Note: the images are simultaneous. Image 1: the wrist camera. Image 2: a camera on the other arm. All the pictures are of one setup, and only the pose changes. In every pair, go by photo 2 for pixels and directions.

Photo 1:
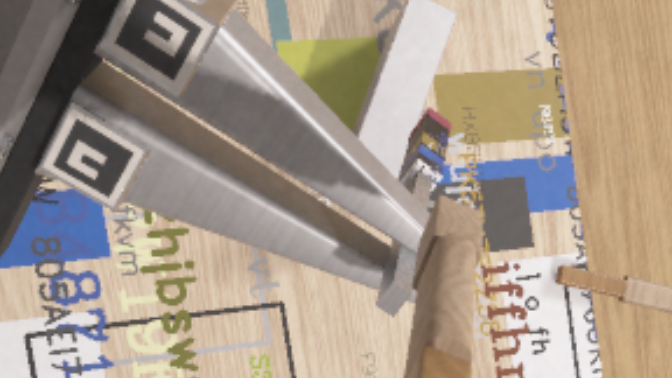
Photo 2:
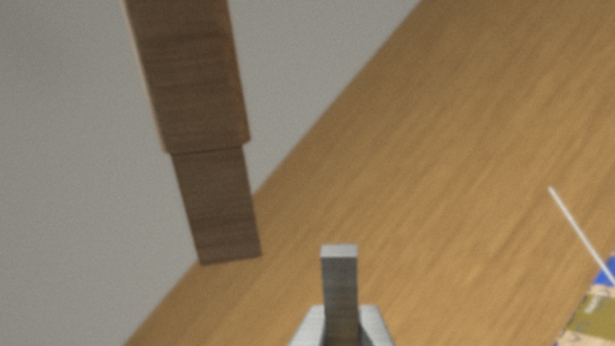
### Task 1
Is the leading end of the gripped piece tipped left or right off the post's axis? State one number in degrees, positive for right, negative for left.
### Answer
2

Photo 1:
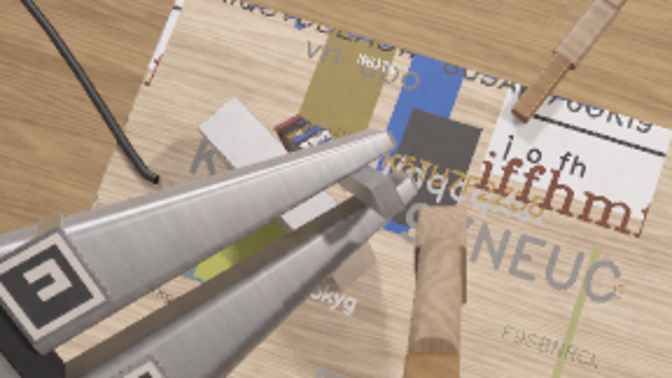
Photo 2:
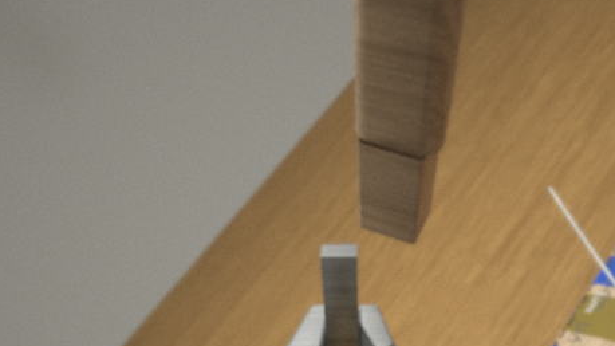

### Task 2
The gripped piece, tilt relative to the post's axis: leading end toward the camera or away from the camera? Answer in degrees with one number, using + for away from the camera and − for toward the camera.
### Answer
21

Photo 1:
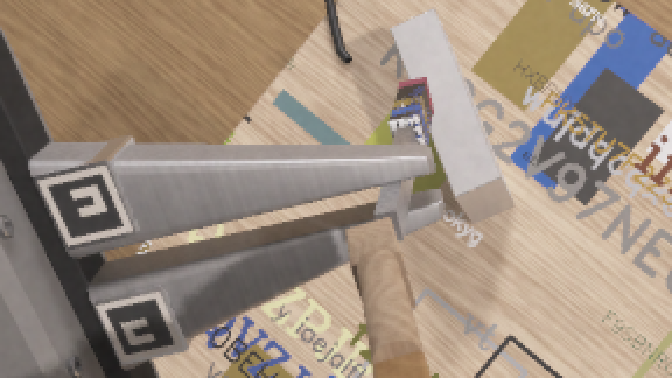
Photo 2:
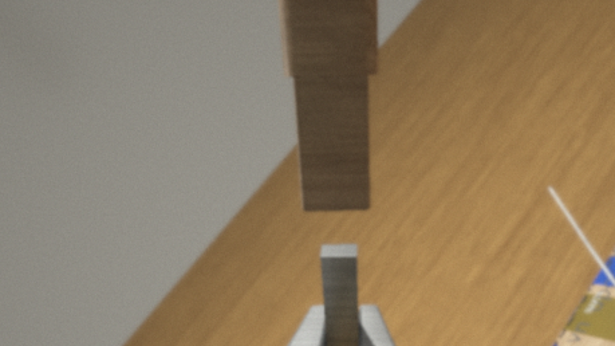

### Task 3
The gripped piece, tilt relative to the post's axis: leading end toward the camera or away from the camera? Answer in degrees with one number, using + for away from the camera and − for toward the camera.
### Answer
-10

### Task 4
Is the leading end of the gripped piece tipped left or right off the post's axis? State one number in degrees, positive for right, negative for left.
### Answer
0

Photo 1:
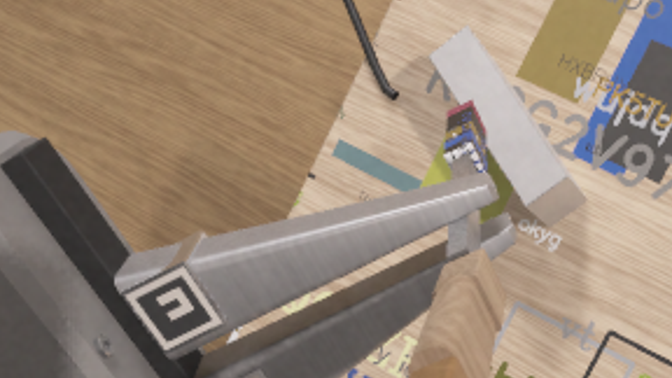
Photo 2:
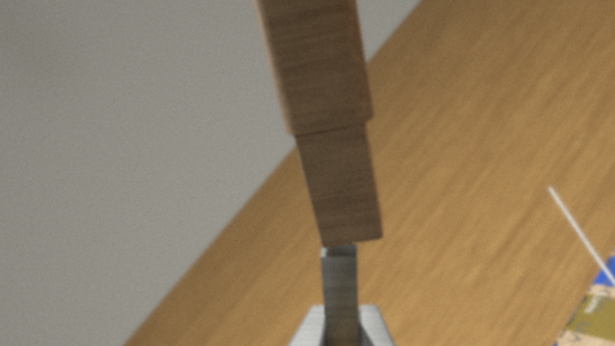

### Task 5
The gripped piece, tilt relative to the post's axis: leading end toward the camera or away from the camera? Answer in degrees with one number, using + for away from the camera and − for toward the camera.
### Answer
0

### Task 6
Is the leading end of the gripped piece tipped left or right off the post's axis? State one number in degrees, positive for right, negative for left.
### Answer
9
